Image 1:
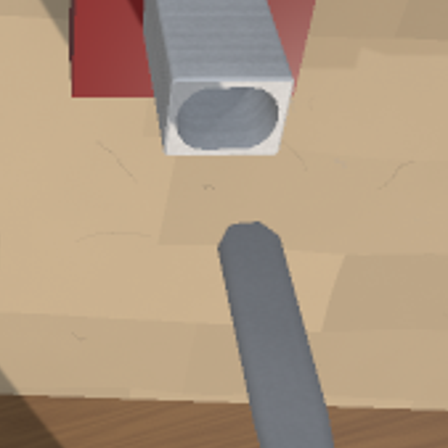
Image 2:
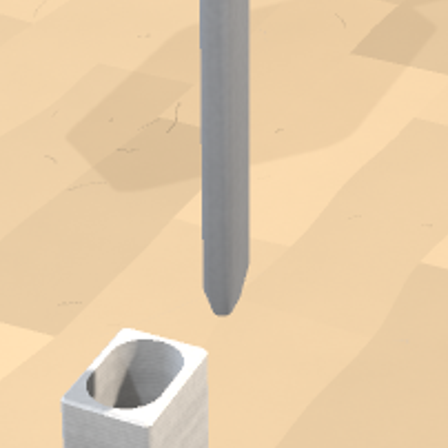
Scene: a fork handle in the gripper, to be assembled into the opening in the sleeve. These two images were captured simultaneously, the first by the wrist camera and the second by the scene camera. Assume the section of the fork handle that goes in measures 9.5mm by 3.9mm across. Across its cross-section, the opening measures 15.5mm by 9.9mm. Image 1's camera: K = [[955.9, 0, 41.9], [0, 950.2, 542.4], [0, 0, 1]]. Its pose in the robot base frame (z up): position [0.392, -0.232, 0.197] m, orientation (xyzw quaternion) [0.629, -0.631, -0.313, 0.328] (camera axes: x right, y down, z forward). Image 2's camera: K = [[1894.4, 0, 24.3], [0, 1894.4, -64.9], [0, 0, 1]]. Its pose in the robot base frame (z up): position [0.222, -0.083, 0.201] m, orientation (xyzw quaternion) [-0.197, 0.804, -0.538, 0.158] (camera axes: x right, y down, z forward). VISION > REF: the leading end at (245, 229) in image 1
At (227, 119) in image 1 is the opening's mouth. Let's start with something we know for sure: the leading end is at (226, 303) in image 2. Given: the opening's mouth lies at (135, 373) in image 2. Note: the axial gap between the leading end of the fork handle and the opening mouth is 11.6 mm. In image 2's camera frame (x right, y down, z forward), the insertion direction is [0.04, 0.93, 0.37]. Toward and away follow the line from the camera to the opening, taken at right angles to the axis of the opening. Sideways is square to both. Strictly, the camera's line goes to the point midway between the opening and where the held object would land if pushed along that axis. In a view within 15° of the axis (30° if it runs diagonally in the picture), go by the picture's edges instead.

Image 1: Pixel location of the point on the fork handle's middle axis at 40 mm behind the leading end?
(290, 417)
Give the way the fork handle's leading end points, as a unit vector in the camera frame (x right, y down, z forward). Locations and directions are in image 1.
[-0.02, -0.81, 0.59]
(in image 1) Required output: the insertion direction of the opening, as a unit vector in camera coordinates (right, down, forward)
[-0.02, -0.81, 0.59]
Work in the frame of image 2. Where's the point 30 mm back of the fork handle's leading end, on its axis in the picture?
(225, 84)
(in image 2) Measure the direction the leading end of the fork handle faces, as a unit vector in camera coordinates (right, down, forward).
[0.04, 0.93, 0.37]
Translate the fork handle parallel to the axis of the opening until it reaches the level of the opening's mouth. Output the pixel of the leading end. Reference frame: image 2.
(226, 382)
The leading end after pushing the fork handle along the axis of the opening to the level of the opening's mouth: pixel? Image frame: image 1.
(234, 185)
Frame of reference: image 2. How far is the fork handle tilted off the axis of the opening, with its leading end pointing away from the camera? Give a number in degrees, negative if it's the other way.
0
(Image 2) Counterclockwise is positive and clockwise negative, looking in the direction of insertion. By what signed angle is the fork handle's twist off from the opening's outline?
+6°
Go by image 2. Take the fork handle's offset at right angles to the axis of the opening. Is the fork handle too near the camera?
Yes
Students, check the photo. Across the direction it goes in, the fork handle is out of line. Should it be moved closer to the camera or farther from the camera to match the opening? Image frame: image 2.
Farther
